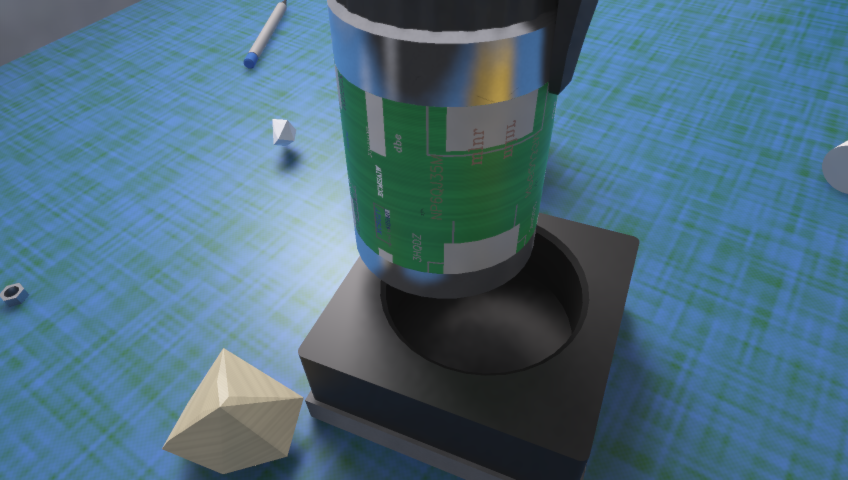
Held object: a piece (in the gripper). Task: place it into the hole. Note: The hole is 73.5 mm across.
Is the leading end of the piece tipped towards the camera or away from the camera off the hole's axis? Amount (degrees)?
towards, 4°

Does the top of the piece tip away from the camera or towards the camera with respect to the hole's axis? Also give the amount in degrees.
away, 4°

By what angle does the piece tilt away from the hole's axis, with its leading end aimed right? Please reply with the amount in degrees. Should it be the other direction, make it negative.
-1

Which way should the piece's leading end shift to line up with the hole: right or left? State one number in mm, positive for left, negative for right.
-14.9

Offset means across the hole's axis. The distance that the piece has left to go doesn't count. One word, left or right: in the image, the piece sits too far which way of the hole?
left

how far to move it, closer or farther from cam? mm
closer, 12.2 mm

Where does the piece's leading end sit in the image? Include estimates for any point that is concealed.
[444, 235]

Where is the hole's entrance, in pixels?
[483, 283]

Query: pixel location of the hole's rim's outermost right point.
[582, 286]

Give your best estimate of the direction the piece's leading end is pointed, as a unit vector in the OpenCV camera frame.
[0.01, 0.73, 0.68]

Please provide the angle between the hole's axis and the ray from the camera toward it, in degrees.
39°

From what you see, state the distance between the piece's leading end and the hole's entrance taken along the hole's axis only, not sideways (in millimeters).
13.1 mm

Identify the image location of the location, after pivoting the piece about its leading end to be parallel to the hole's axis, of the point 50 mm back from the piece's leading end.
[442, 125]

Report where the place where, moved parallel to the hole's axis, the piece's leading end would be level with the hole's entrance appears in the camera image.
[444, 258]

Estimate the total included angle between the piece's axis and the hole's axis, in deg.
4°
